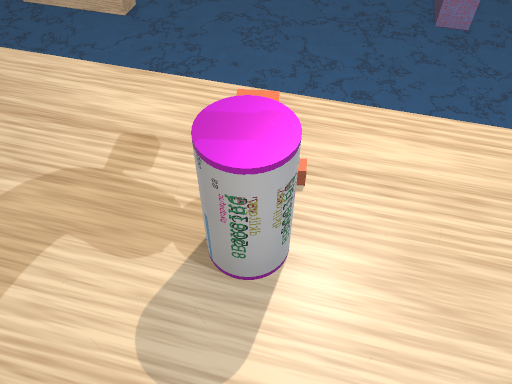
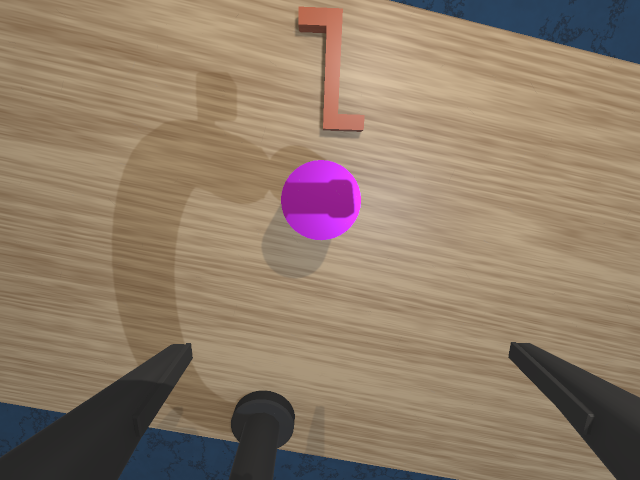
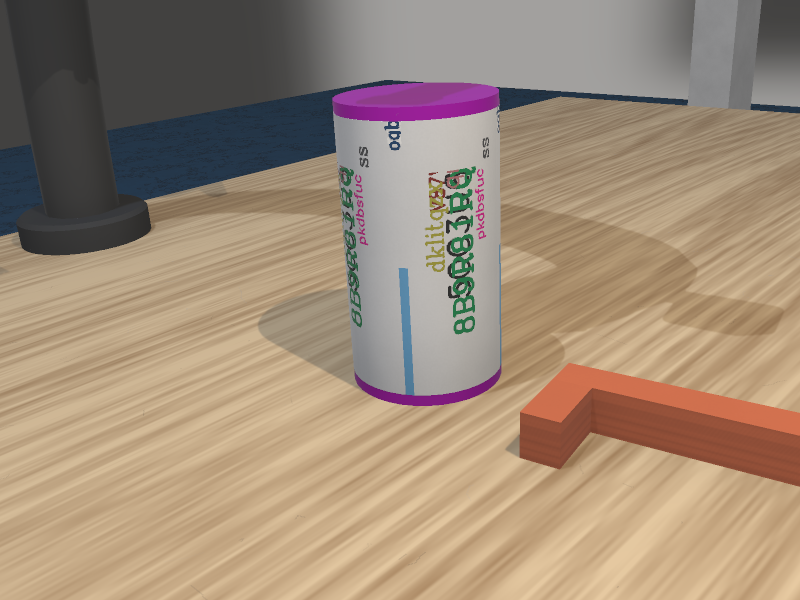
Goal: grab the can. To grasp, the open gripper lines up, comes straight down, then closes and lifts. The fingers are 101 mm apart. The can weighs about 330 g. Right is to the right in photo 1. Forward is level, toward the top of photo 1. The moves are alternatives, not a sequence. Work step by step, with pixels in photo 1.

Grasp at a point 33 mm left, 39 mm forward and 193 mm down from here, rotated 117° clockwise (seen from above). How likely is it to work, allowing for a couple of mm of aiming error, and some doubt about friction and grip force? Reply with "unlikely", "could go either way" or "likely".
Open fingertips: (160, 200) and (247, 108)
Their height above the table: 94 mm
Way in: clear.
The fingers overlap it by 28 mm from their tips.
They meet a corner or a slope.
That's too steep for friction to hold.
Answer: unlikely

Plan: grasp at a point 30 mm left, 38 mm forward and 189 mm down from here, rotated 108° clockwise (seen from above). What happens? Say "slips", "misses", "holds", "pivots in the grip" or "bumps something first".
Open fingertips: (176, 202) and (241, 101)
Their height above the table: 98 mm
Way in: clear.
The fingers overlap it by 24 mm from their tips.
They meet a corner or a slope.
That's too steep for friction to hold.
Answer: slips
